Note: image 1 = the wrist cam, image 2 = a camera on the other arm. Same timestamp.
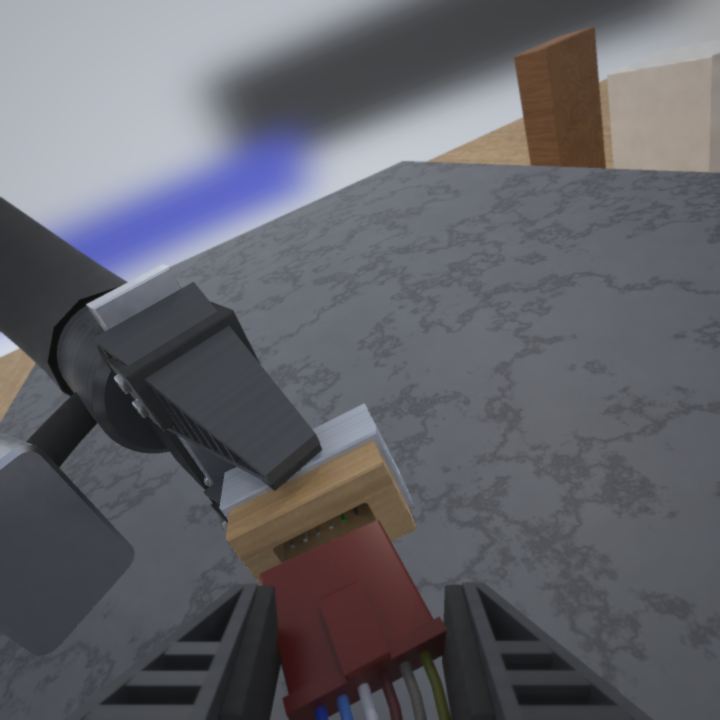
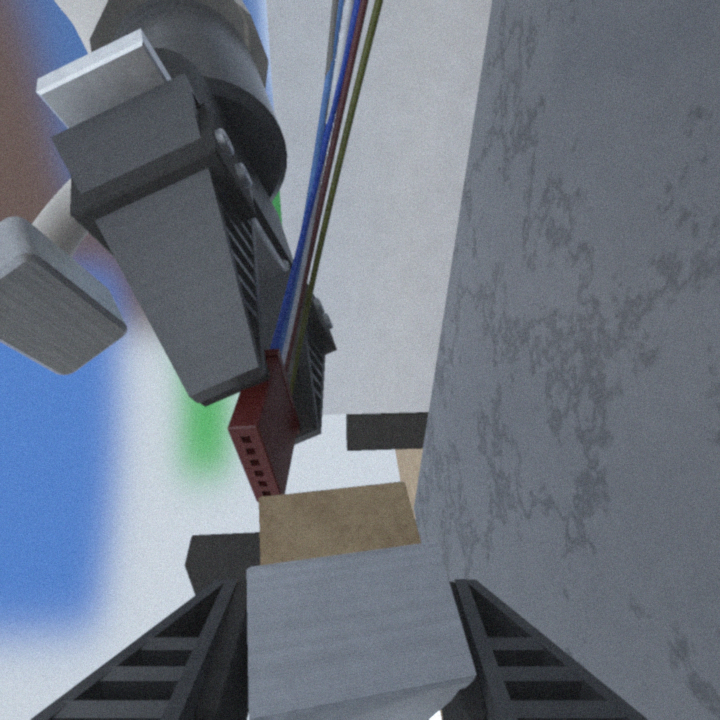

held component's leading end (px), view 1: (323, 554)
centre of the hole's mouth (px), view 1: (325, 535)
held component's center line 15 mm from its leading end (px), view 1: (356, 638)
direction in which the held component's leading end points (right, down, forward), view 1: [-0.37, -0.47, 0.80]
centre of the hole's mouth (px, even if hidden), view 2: (327, 544)
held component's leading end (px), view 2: (257, 468)
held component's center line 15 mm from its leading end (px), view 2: (272, 410)
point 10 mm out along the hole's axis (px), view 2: (319, 488)
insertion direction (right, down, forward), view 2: [0.18, 0.71, -0.68]
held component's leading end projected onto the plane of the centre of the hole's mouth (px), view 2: (260, 560)
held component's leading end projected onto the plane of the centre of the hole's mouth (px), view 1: (314, 493)
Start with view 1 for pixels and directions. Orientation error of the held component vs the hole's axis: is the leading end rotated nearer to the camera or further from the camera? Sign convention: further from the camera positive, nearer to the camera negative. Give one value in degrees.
-10
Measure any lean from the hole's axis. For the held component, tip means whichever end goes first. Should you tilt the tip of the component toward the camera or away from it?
away
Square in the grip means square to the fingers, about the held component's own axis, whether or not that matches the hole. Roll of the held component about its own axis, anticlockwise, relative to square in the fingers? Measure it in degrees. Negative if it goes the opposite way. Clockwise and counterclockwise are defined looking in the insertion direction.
9
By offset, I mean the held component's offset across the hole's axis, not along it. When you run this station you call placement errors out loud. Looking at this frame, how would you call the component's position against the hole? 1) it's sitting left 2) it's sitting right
1
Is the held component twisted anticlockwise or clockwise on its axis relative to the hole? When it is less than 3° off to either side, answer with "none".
clockwise
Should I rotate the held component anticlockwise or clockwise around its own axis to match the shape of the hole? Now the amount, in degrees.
12° anticlockwise
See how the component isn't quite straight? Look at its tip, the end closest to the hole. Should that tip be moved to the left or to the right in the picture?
Right
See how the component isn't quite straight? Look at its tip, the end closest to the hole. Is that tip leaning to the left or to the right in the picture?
Left
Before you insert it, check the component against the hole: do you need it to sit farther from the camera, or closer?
Farther
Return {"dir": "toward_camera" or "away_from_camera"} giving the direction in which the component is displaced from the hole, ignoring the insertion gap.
{"dir": "toward_camera"}
